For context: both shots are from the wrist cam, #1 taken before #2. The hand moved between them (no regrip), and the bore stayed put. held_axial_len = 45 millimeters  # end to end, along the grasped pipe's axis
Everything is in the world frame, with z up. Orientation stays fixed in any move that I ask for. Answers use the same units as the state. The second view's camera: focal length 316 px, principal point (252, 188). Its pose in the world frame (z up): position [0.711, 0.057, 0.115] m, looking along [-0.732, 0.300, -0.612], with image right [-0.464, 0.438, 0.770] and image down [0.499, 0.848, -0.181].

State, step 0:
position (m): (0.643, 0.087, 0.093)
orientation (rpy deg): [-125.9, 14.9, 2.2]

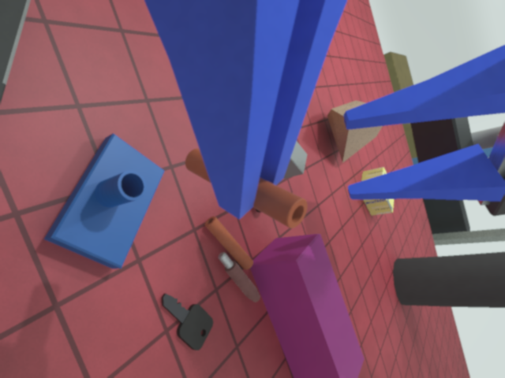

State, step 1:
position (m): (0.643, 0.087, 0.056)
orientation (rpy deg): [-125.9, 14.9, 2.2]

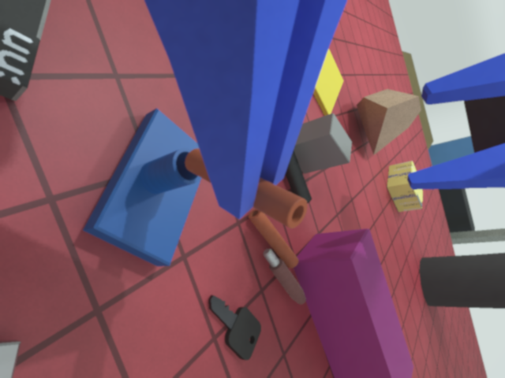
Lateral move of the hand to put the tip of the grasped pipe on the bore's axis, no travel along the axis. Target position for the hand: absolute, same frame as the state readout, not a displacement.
(0.644, 0.088, 0.056)

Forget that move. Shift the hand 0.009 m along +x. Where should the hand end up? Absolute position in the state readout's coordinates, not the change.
(0.652, 0.087, 0.056)

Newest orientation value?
[-125.9, 14.9, 2.2]
